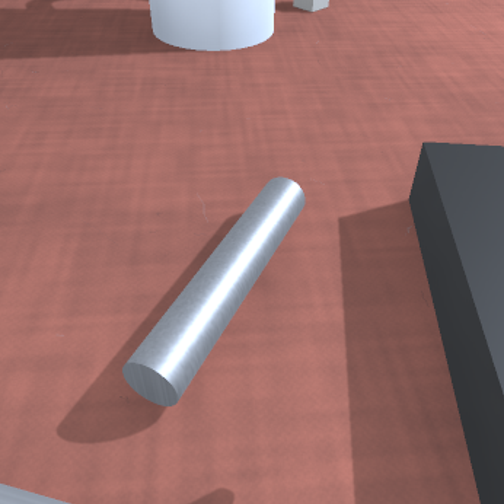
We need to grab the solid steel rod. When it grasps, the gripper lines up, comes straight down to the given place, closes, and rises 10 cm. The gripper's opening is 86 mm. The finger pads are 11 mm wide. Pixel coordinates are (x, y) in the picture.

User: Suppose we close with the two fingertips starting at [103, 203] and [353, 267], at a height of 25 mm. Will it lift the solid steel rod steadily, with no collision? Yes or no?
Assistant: No
